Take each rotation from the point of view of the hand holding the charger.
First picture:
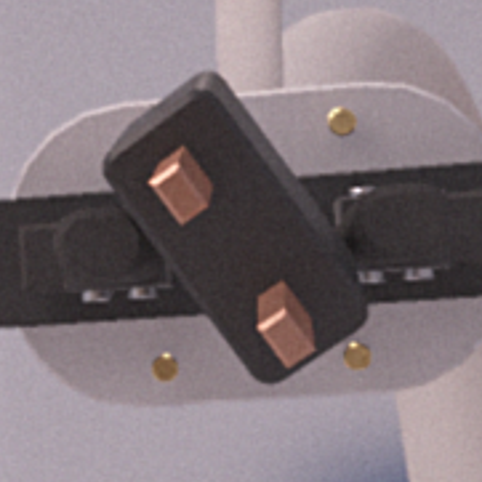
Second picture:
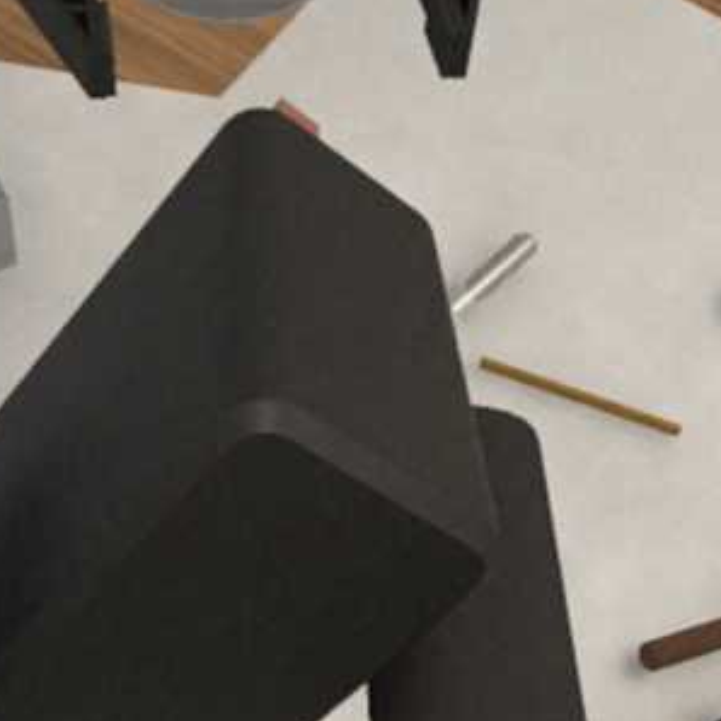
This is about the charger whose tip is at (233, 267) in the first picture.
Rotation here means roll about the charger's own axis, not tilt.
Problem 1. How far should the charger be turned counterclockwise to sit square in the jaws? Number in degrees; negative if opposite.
32
